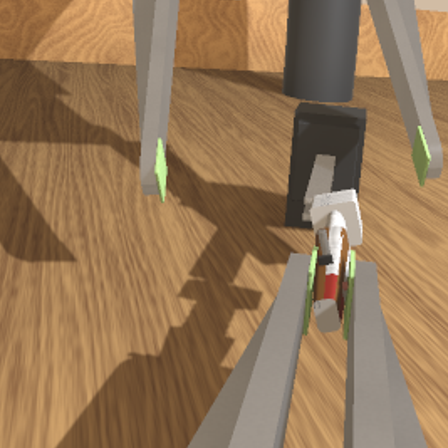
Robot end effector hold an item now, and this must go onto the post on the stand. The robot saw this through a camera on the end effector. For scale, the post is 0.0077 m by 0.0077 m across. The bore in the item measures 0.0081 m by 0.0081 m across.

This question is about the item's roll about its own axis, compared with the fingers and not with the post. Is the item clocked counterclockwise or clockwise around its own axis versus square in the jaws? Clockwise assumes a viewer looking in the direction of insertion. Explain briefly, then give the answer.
Across its leading end, its midline runs from [316, 216] to [359, 208]
Square in the fingers, that would run from [316, 210] to [359, 214]
So it's rolled about 17° counterclockwise
Answer: Counterclockwise

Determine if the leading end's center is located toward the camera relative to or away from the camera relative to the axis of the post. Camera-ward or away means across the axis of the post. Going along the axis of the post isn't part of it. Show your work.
Leading end at [337, 212], post at [315, 211]
Gap along the axis ≈ 2.8 mm
Pushed straight on, it lands at [338, 209]
Its miss has a component of 5.4 px toward the camera
Scale that way ≈ 2.99 px/mm
Offset = 5.4 / 2.99 = 1.8 mm
Answer: Toward

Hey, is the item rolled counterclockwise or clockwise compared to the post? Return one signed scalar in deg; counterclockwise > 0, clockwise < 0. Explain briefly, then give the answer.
Across its leading end, its midline runs from [316, 216] to [359, 208]
Matched to the post, that would run from [316, 210] to [359, 214]
So it's rolled about 17° counterclockwise
Answer: +17

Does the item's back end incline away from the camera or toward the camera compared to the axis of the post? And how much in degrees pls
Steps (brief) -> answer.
Leading end at [337, 212]
50 mm back along its center line: [330, 280]
If it were straight, that would be at [330, 280]
The difference has a component of 0.0 px toward the camera
At about 3.94 px/mm, that's 0.0 / 3.94 = 0.0 mm
Its back end leans asin(0.0 / 50) = 0° that way
Answer: 0°

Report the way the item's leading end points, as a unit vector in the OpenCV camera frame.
[0.07, -0.18, 0.98]
